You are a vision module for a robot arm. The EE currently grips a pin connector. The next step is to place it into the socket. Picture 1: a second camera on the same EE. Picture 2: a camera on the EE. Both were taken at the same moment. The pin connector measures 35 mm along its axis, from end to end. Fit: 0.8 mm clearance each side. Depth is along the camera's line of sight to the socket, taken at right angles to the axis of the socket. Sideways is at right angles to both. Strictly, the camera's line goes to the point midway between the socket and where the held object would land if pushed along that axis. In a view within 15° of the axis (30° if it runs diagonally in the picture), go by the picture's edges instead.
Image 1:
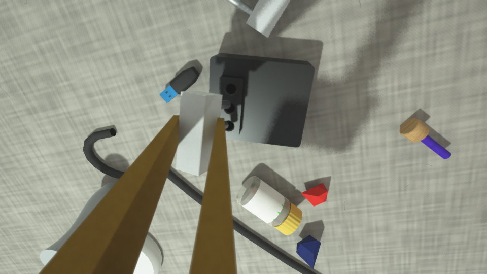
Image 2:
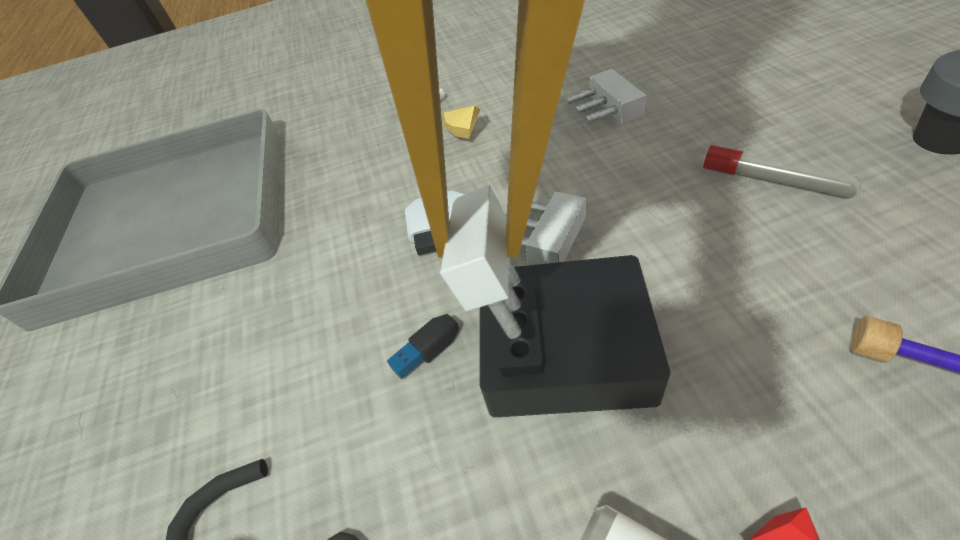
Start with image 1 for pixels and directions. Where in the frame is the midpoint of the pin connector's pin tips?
x=224, y=124
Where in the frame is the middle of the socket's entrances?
x=229, y=108
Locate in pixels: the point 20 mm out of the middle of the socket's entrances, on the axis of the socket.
x=223, y=118
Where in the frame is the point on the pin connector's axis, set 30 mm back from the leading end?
x=195, y=132
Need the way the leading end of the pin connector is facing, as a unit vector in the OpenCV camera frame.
[0.38, -0.17, 0.91]
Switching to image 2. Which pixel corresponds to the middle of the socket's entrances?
x=517, y=318
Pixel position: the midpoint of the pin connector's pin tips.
x=514, y=305
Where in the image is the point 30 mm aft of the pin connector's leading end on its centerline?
x=474, y=237
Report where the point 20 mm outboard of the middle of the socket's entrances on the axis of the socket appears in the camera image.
x=512, y=284
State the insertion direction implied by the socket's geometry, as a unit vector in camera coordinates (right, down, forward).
[0.15, 0.63, 0.76]
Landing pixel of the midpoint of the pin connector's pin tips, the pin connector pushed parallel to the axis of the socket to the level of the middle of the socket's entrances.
x=518, y=331
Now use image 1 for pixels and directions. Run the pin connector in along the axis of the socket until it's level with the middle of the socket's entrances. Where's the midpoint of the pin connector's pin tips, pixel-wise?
x=229, y=116
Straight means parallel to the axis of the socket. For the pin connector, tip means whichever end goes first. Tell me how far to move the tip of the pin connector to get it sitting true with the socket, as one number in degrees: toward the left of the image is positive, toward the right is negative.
20°
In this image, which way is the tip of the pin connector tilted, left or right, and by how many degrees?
Right, 20 degrees
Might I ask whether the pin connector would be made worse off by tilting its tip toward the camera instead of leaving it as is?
No
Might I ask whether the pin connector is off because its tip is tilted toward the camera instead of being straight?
No
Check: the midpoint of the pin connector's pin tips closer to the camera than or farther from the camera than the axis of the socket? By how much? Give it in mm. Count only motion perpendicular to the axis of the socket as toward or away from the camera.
farther, 5 mm
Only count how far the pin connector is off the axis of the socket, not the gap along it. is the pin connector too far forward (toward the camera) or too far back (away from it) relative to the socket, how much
too far back, 5 mm
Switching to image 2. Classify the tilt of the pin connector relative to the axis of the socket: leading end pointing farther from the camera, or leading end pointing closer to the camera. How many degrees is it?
closer, 13 deg
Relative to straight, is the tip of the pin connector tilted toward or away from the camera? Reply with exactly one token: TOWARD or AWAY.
TOWARD
